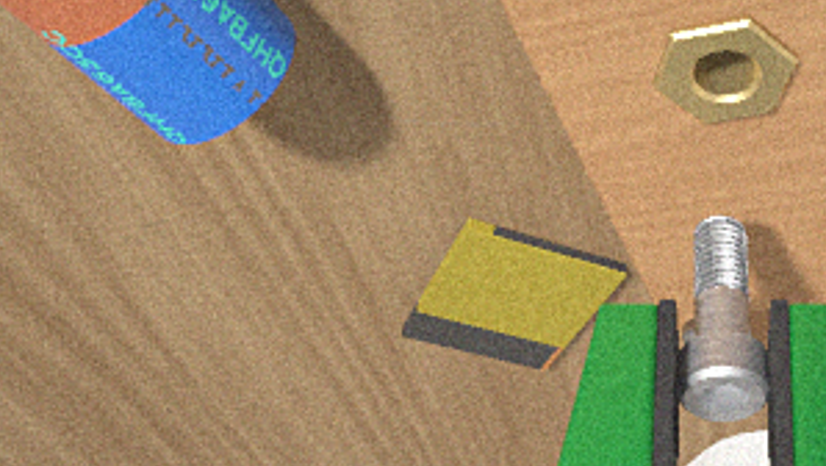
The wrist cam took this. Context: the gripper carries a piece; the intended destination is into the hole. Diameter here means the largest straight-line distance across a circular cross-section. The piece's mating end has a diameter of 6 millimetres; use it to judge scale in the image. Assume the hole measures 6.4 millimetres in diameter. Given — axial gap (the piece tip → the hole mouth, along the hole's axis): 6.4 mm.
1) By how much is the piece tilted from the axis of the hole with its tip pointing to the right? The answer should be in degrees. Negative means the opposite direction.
0
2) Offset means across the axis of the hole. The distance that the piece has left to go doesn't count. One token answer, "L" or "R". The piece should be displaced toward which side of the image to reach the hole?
R
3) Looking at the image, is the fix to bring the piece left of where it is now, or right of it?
The fix is to bring it right.
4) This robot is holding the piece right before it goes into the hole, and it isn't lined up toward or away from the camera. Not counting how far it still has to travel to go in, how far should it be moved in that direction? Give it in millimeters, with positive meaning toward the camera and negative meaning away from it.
+17 mm
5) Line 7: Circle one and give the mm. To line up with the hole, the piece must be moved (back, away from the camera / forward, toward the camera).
Forward, toward the camera, 17 mm
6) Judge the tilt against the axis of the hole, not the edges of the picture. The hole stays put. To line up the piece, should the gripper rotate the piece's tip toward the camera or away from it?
Rotate the tip 7° toward the camera.
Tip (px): (720, 232)
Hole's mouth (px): (725, 77)
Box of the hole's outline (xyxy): [693, 54, 757, 99]
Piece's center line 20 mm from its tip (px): (723, 379)
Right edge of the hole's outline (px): (757, 76)
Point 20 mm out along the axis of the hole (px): (730, 239)
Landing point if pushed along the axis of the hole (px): (718, 186)
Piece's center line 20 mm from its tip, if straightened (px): (724, 391)
